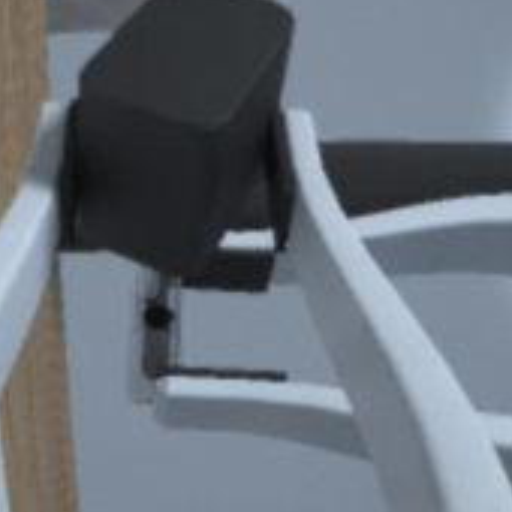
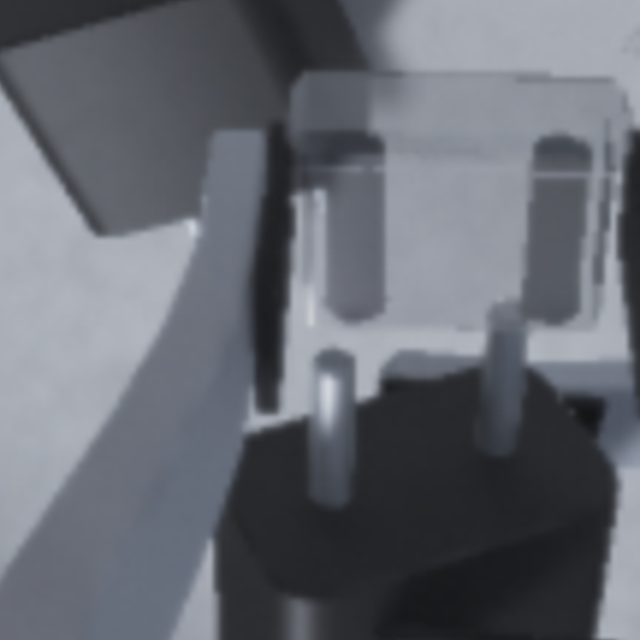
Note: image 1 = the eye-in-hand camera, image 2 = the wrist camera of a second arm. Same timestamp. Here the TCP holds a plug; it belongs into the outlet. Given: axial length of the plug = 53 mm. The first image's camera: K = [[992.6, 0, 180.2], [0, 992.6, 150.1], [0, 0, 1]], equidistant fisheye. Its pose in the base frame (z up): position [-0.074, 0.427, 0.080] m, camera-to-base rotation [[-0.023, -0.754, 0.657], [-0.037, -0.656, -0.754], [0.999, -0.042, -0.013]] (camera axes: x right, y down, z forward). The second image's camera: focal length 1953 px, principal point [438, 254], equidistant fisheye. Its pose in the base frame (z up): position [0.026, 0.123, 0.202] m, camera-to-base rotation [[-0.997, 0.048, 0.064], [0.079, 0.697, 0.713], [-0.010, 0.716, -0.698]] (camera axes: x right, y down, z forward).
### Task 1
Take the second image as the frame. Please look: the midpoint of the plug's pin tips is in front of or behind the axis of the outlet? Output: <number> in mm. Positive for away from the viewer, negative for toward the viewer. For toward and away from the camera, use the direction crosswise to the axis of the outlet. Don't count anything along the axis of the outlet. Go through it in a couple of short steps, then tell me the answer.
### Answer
The second image: tip at [423, 334], outlet at [452, 302]
The first image: tip at [168, 259], outlet at [158, 278]
Let g be the gap along the axis, d the offset away from the second image's camera, and s the offset to the right in the second image
s ≈ -2.7 mm
In the second image it looks 3.3 mm out along the axis: 0.74 g - 0.67 d - 0.01 s = 3.3
In the first image it looks 1.7 mm across the axis (right is positive): -1.0 d + 0.06 s = 1.7
Solving: g = 2.7 mm, d = -1.9 mm
So: -1.9
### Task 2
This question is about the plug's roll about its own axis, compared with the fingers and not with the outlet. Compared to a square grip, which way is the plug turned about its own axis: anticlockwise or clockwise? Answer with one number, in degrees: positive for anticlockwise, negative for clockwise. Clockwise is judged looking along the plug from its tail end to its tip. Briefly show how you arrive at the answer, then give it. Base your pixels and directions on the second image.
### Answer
Across its tip, its midline runs from [314, 364] to [528, 304]
Square in the fingers, that would run from [304, 330] to [541, 337]
So it's rolled about 25° clockwise
So: -25
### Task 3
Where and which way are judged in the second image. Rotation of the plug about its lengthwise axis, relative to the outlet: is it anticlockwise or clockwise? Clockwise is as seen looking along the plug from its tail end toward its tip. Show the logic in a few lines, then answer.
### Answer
Across its tip, its midline runs from [314, 364] to [528, 304]
Matched to the outlet, that would run from [304, 330] to [541, 337]
So it's rolled about 25° clockwise
So: Clockwise
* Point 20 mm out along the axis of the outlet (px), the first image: [162, 209]
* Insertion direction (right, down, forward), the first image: [-0.05, 0.73, 0.68]
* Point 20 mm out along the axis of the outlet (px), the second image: [446, 444]
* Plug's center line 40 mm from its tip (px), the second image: [408, 604]
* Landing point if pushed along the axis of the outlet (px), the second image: [424, 314]
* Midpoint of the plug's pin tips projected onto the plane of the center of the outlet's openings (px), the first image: [167, 268]
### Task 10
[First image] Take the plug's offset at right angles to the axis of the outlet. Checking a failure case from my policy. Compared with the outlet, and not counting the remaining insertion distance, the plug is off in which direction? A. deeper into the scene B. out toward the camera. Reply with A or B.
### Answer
A
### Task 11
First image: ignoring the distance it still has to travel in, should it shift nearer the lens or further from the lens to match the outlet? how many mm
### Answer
nearer the lens, 2.8 mm
